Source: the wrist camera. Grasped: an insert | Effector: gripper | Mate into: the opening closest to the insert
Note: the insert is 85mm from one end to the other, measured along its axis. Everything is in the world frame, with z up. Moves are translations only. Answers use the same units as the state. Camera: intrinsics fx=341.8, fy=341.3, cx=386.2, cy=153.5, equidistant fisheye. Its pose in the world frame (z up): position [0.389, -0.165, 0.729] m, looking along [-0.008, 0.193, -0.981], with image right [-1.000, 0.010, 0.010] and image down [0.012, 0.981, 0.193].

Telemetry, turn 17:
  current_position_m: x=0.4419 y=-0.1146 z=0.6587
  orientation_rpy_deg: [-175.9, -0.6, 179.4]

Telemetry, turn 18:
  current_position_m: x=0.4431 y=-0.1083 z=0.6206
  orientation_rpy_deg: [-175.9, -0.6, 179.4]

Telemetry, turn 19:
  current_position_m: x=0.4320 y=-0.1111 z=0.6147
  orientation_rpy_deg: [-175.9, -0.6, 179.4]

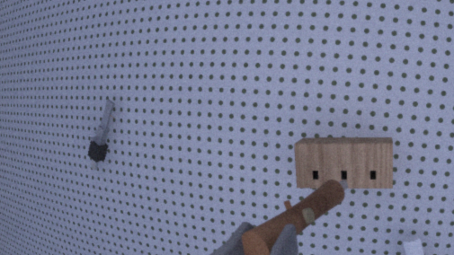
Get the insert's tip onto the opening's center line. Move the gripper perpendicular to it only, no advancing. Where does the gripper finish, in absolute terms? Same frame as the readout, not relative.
x=0.4333 y=-0.1143 z=0.6147

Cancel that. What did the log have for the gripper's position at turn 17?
x=0.4419 y=-0.1146 z=0.6587

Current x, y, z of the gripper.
x=0.4320 y=-0.1111 z=0.6147

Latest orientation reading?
[-175.9, -0.6, 179.4]
